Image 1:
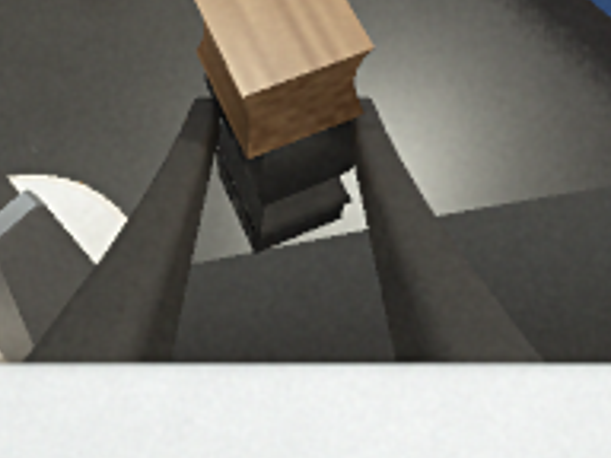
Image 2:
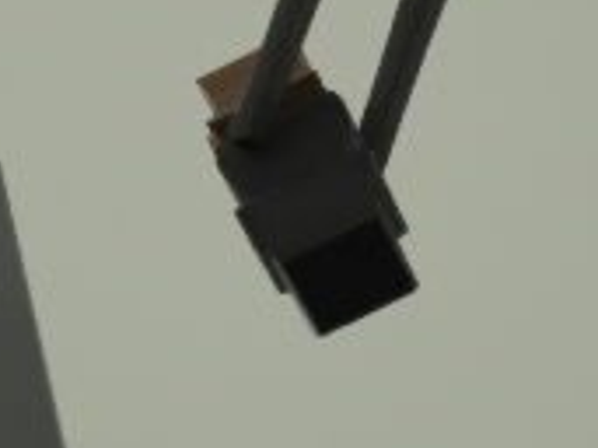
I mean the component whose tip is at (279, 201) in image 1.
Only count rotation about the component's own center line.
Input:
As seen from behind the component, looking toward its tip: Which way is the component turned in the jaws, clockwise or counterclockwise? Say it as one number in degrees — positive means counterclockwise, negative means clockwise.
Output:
+24
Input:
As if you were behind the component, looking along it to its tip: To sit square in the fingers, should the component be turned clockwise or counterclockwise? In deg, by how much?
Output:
24 degrees clockwise
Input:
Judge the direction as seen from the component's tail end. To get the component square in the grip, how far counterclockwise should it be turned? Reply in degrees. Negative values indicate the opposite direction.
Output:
-24
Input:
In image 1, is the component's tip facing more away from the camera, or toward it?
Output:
Away
